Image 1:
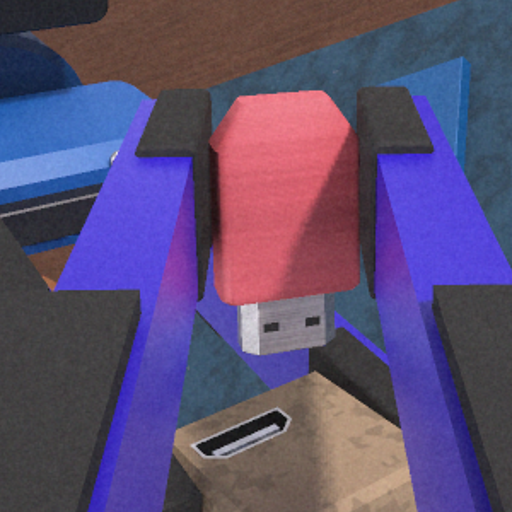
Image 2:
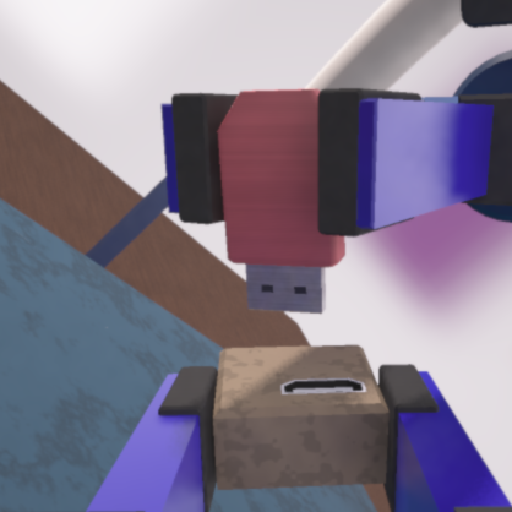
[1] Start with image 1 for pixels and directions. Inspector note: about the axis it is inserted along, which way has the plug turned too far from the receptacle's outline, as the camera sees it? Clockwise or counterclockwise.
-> clockwise
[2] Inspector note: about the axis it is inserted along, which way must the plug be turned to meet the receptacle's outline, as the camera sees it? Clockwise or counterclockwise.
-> counterclockwise
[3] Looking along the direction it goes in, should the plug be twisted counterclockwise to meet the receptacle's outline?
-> Yes.
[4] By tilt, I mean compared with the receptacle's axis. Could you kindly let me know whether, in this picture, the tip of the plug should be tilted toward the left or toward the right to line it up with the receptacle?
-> The tip should be tilted toward the right.
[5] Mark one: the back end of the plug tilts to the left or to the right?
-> right
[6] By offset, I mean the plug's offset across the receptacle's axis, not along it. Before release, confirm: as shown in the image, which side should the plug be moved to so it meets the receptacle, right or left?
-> Left
